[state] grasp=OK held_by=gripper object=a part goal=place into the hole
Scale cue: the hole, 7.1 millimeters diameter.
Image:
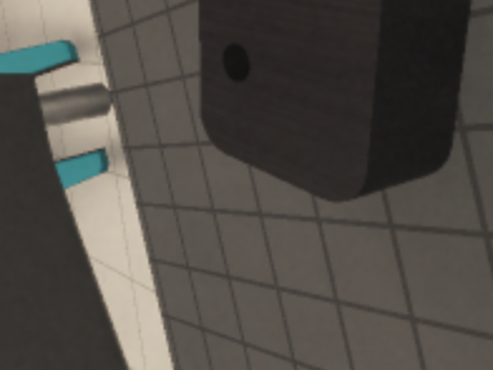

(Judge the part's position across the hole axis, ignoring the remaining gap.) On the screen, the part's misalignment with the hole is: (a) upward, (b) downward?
(b) downward
